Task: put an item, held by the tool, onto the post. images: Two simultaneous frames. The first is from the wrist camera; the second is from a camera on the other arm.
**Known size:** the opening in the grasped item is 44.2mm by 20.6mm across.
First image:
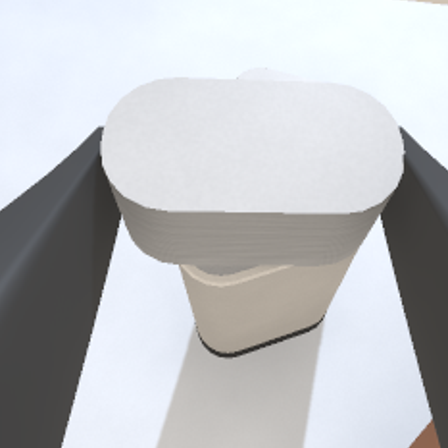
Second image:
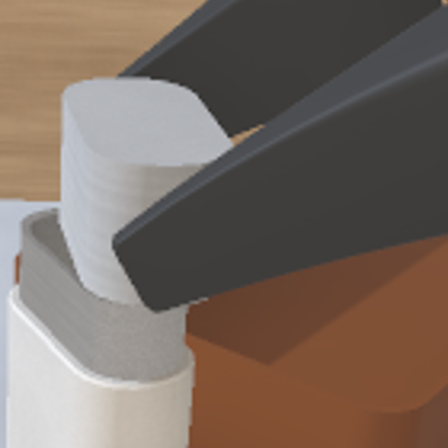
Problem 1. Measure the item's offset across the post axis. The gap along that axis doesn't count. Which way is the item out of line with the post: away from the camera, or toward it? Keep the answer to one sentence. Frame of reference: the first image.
It is out of line toward the camera.

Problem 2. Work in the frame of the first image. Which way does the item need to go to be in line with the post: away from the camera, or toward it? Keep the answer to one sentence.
It needs to go away from the camera.

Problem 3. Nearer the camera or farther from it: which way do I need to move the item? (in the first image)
Farther from it.

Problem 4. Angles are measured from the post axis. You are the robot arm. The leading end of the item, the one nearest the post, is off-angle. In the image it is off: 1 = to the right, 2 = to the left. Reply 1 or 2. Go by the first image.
2

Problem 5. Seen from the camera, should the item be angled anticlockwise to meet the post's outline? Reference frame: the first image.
Yes

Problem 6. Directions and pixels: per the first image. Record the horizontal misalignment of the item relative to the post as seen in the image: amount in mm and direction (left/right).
5.6 mm left

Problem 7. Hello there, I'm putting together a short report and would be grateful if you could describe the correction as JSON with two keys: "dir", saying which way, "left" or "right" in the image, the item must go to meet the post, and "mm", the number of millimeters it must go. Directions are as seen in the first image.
{"dir": "right", "mm": 5.6}
